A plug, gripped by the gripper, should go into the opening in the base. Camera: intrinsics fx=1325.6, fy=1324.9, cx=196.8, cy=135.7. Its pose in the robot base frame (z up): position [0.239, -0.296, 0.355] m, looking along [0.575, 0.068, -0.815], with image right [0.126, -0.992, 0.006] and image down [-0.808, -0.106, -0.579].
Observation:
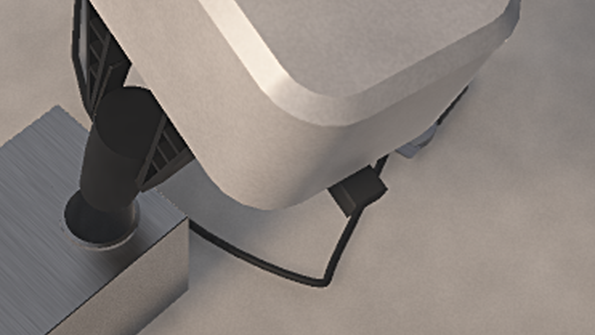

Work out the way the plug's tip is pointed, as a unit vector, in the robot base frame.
[0.13, 0.24, -0.96]

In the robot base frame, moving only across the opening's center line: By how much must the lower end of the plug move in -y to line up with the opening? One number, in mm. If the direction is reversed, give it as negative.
-3

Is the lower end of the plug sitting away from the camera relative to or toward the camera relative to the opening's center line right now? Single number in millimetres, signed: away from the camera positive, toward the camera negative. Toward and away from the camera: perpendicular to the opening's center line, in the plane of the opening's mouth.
3

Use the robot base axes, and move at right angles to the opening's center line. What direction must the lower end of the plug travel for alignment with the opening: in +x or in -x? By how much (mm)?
-x, 4 mm

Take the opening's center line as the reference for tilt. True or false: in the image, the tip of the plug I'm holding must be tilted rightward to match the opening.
True

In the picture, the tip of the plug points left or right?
left

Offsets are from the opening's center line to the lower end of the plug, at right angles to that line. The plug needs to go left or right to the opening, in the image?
Left

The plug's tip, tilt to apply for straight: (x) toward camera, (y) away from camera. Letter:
x

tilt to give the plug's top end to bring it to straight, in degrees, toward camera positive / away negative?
-11°

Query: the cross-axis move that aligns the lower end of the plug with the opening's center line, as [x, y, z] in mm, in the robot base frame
[-4.1, 2.5, 0.0]

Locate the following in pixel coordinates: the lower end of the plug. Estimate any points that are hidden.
[108, 185]

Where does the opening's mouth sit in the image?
[99, 213]

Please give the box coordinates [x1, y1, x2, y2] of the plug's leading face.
[79, 158, 137, 212]

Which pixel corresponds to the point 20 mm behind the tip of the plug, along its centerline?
[120, 157]

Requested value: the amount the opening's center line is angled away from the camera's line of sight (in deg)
32°

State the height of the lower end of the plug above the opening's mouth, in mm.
10 mm

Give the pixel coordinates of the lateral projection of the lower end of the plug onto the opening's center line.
[97, 195]

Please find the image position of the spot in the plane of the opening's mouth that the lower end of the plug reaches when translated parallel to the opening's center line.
[110, 202]
